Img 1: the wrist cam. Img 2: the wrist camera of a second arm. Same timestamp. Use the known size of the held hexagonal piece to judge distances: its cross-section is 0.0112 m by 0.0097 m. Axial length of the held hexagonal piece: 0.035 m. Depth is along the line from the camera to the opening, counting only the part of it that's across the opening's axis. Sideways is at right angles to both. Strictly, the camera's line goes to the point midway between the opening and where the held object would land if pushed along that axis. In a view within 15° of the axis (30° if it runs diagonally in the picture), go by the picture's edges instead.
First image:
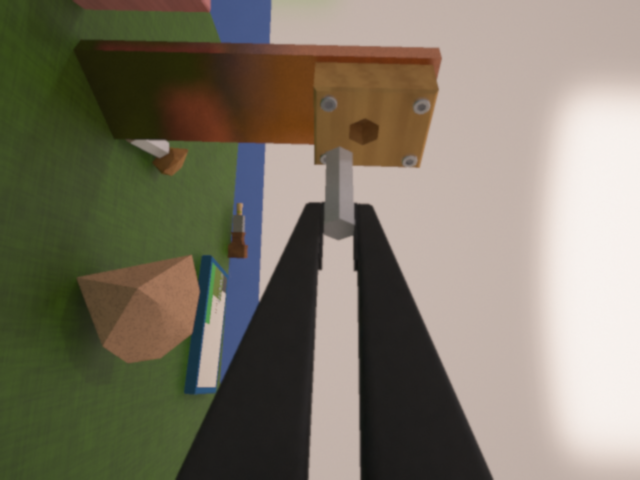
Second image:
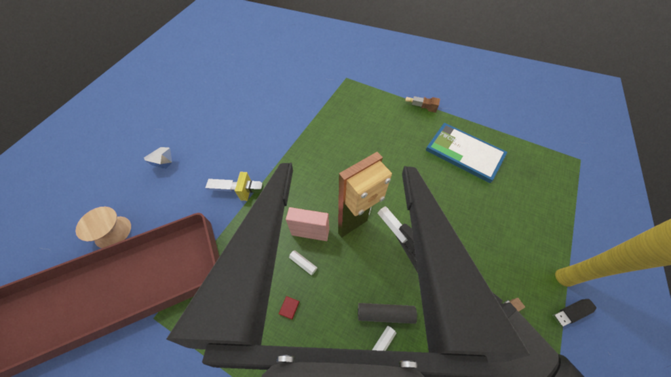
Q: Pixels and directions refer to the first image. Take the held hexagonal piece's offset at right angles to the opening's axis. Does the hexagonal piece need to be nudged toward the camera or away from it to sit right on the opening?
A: Toward it

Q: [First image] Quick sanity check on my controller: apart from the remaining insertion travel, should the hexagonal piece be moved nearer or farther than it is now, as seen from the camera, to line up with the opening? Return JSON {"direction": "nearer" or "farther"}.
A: {"direction": "nearer"}

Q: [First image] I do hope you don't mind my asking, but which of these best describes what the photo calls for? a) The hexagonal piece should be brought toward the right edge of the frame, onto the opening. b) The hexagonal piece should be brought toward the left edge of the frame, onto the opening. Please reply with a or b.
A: a
